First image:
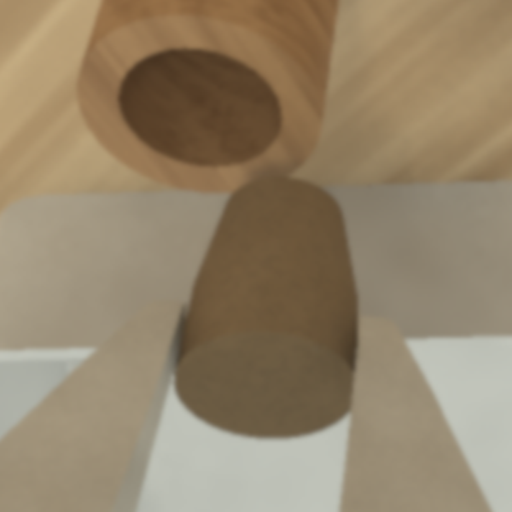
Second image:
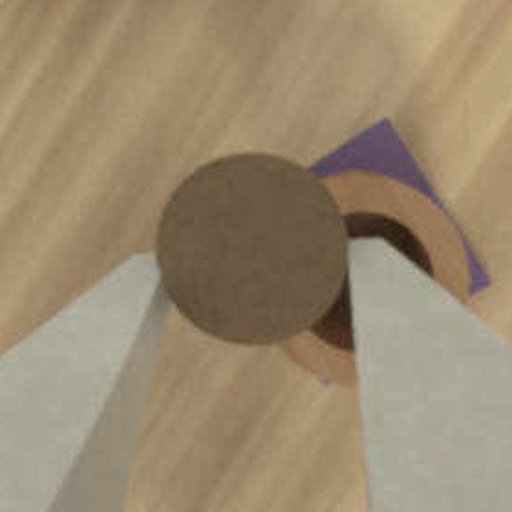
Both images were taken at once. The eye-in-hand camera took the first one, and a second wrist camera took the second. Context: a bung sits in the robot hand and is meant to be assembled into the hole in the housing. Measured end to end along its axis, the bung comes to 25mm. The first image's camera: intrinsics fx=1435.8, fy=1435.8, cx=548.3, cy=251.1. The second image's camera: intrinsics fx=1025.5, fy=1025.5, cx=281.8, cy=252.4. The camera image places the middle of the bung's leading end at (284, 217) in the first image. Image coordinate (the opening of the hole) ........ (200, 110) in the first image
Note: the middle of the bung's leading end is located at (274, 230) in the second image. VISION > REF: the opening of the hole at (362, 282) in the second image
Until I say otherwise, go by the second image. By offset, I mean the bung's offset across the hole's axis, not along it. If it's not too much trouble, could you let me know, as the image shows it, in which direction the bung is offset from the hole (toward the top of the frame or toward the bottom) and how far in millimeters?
Toward the top of the frame, 7.5 mm
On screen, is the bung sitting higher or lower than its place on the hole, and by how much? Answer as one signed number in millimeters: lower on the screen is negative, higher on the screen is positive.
+7.5 mm
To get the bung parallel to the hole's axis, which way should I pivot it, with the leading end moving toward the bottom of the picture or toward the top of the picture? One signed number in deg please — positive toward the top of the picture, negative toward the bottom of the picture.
0
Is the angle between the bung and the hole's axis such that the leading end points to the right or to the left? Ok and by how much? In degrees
2° right
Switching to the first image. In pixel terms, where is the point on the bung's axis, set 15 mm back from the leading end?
(274, 316)
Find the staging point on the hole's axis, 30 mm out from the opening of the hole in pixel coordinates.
(156, 308)
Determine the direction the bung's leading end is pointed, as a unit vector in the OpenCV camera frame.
[-0.05, -0.75, 0.66]
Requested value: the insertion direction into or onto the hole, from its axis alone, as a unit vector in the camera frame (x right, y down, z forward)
[-0.01, -0.75, 0.66]
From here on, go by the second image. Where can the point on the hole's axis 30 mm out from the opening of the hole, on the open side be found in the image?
(370, 319)
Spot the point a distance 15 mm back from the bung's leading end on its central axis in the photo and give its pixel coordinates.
(261, 241)
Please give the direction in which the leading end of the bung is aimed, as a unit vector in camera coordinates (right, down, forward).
[0.09, -0.10, 0.99]
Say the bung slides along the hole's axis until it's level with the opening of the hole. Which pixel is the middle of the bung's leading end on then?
(278, 225)
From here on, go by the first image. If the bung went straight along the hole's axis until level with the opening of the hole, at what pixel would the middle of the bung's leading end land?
(291, 168)
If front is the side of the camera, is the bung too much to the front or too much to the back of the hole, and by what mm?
Too much to the back, 6.7 mm.
